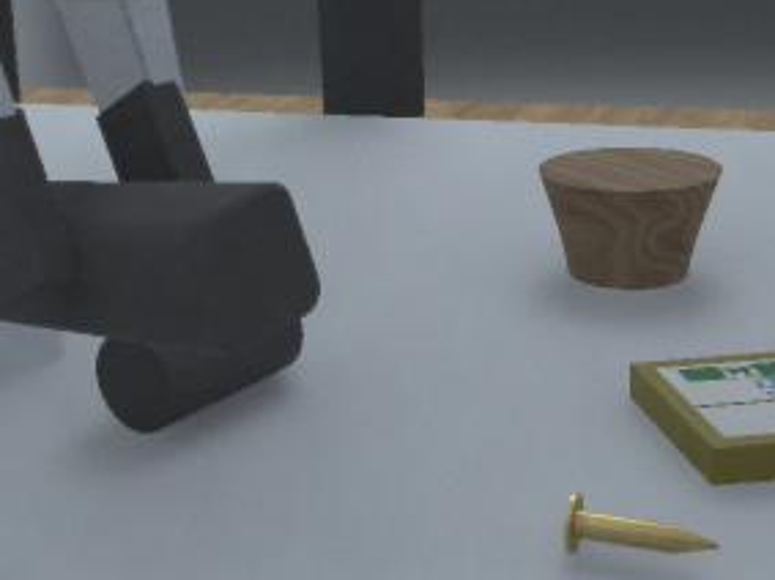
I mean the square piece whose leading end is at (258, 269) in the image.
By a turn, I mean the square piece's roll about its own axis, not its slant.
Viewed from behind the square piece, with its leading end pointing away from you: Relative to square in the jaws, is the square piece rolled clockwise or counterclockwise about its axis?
clockwise
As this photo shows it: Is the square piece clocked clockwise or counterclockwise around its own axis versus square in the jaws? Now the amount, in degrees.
12° counterclockwise
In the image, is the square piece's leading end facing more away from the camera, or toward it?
toward
